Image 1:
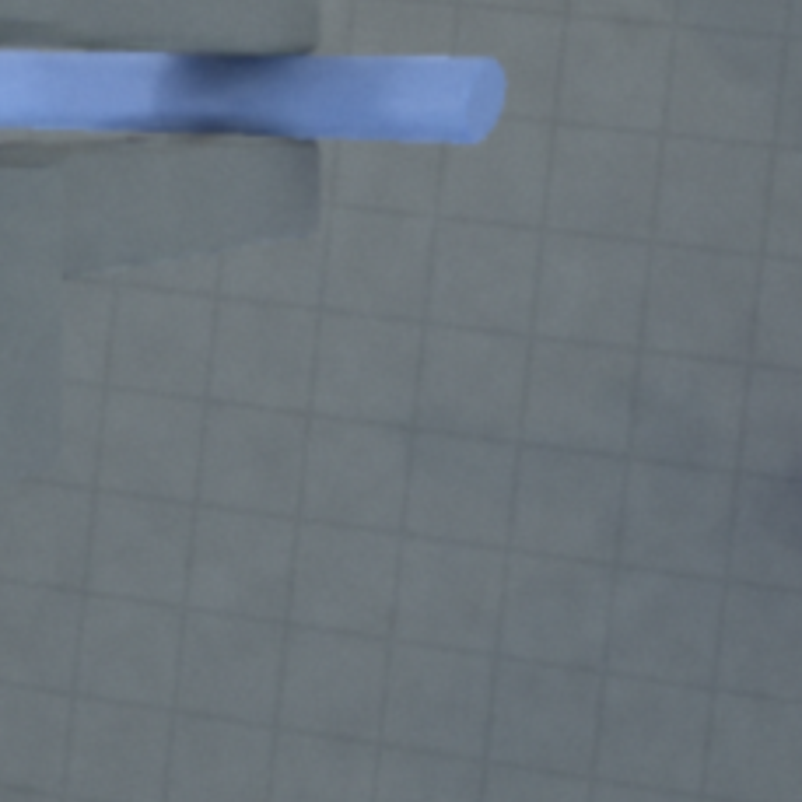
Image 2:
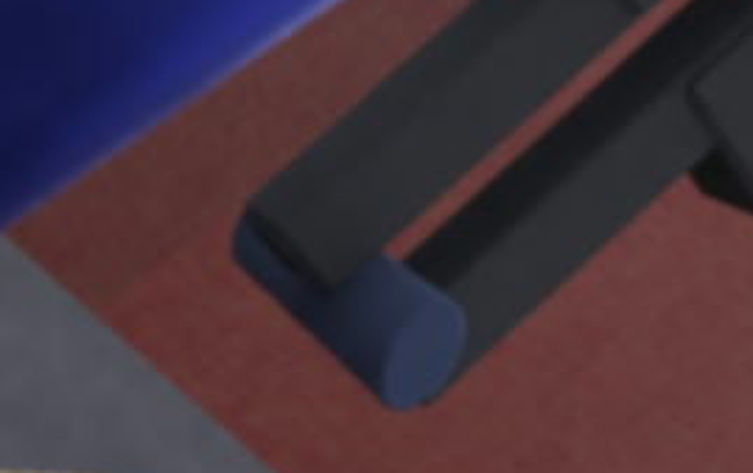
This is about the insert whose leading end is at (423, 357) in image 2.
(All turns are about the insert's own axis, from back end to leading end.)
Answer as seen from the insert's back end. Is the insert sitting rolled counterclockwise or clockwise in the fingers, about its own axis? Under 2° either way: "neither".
clockwise
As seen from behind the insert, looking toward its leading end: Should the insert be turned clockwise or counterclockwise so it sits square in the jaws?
counterclockwise
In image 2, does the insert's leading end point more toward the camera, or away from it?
toward
